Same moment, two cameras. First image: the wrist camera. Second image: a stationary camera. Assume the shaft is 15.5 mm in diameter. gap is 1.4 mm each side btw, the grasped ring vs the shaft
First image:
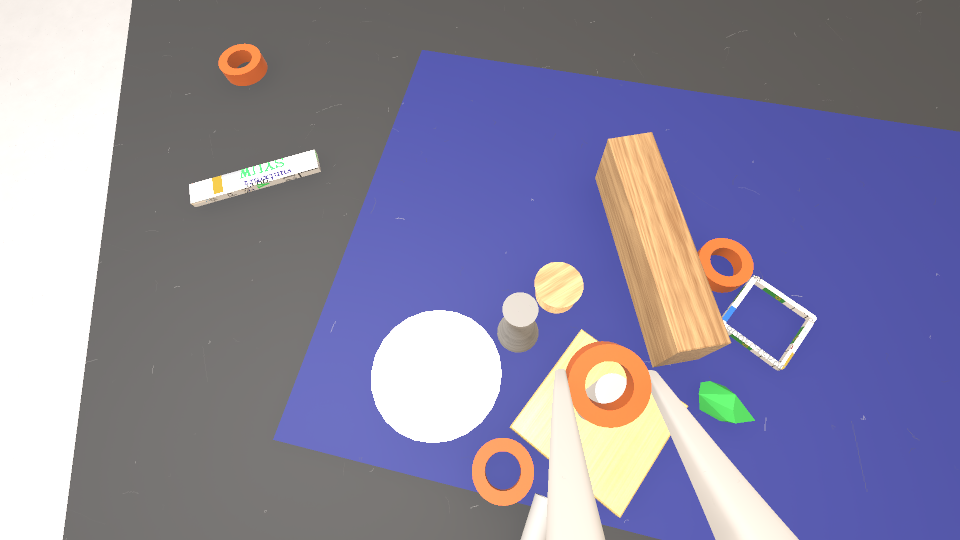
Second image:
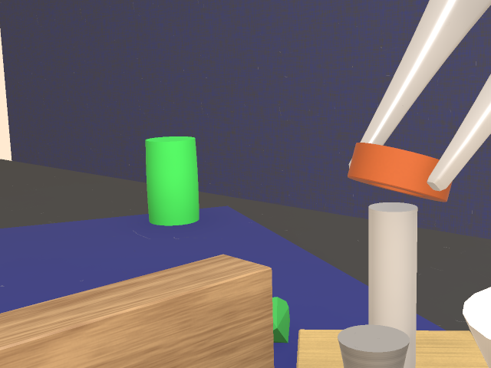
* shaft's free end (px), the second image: [392, 207]
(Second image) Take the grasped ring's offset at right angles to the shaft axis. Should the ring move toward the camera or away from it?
away
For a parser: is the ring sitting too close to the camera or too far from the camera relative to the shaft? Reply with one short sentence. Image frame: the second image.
It is too close to the camera.
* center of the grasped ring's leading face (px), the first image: [603, 380]
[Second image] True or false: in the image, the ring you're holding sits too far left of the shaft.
False
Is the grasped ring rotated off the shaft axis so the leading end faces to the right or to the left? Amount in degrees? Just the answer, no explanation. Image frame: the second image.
left, 14°
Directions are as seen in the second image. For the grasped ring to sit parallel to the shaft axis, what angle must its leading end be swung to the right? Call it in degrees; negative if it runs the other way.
14
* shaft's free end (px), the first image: [613, 392]
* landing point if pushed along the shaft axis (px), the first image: [600, 382]
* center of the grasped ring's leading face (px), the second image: [396, 189]
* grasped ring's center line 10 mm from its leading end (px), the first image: [609, 385]
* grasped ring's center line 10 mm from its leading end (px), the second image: [404, 158]
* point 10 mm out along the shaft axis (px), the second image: [393, 176]
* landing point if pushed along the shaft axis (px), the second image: [396, 211]
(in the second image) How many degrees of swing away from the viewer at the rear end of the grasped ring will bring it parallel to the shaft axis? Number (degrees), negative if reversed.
-13
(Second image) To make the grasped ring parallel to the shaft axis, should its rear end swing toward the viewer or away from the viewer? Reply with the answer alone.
toward
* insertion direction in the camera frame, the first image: [0.02, 0.38, 0.93]
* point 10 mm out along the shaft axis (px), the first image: [619, 389]
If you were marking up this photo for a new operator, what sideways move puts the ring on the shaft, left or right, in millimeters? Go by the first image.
Right, 5 mm
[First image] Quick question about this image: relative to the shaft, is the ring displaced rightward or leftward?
It's displaced leftward.
